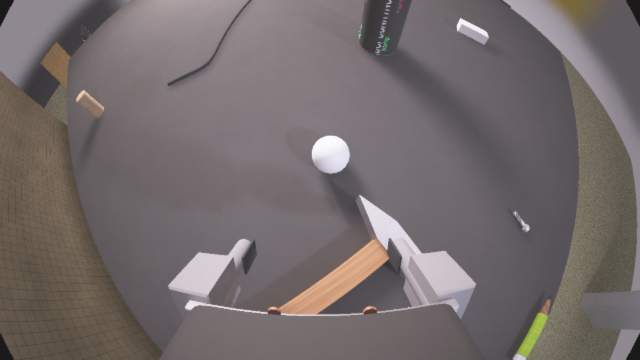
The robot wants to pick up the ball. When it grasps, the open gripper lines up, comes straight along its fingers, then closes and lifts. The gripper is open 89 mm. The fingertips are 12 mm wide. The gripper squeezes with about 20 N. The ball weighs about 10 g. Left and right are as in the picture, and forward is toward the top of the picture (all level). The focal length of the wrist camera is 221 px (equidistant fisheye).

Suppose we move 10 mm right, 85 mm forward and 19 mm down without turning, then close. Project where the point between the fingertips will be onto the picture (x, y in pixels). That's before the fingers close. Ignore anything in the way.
[333, 144]

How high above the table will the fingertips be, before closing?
20 mm

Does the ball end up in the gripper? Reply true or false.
true

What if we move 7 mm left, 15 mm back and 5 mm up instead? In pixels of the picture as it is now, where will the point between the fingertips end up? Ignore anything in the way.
[310, 271]

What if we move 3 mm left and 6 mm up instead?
[316, 248]

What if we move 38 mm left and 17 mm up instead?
[258, 246]

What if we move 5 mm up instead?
[321, 248]

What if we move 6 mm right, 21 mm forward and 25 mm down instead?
[329, 221]

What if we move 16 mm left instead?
[297, 247]

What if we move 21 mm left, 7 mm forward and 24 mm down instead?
[294, 239]
